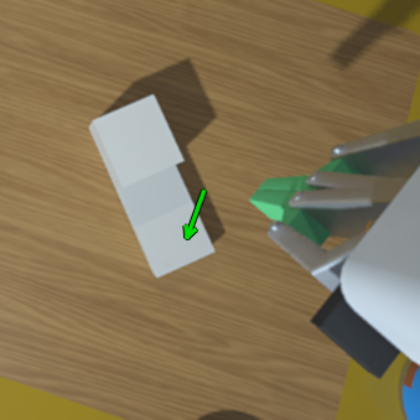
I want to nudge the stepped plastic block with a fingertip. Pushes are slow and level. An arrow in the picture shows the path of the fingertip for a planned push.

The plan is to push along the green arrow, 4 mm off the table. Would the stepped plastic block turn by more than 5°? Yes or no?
Yes
